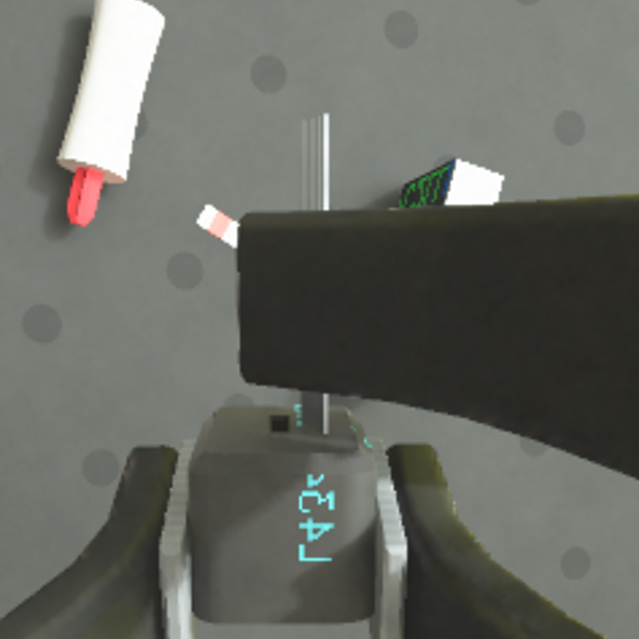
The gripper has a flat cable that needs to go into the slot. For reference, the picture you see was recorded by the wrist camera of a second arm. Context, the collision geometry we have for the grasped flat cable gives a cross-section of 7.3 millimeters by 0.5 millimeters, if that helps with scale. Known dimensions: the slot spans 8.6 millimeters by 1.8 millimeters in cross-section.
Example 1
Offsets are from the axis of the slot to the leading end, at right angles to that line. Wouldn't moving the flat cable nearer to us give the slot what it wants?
No

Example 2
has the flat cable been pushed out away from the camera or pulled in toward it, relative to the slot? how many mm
pulled in toward the camera, 2.4 mm

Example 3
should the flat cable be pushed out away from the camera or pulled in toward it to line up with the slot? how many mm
pushed out away from the camera, 2.4 mm

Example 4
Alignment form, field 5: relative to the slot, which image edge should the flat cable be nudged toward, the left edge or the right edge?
Left edge

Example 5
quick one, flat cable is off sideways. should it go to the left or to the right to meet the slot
to the left
